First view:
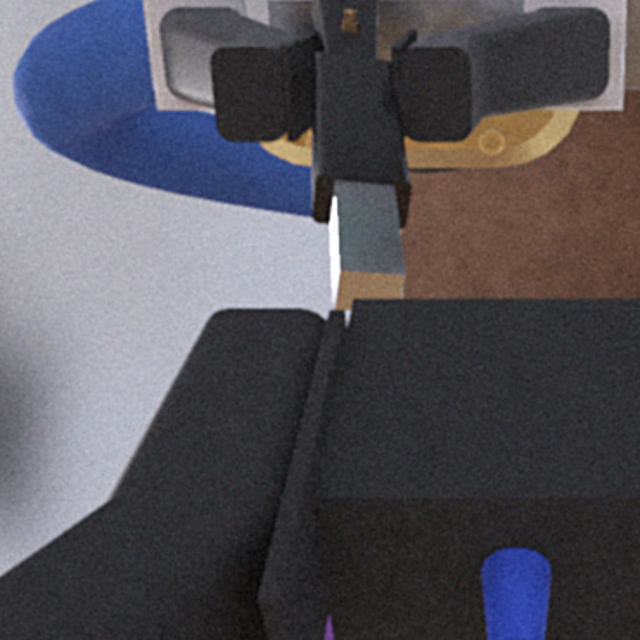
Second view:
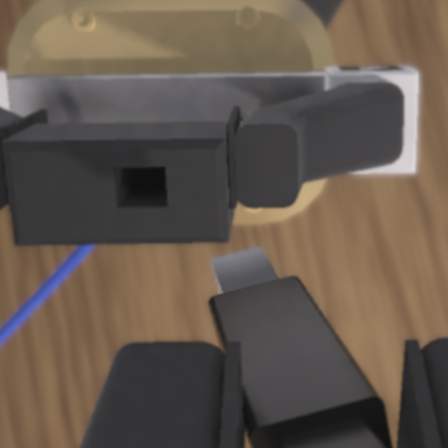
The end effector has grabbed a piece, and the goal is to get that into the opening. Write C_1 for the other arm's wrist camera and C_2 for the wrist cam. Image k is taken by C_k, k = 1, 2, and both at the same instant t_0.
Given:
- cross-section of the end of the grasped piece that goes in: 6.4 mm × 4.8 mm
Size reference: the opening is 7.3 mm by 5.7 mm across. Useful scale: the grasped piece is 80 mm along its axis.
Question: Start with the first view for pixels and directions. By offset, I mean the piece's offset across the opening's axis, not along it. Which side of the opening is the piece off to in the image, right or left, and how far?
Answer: Left, 13 mm

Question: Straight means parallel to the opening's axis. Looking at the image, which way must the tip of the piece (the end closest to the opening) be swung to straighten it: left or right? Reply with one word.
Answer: left

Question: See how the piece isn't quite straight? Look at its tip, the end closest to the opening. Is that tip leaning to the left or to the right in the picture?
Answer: Right

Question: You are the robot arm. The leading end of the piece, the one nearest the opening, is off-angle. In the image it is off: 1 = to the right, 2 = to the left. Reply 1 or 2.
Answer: 1

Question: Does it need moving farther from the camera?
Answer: No.
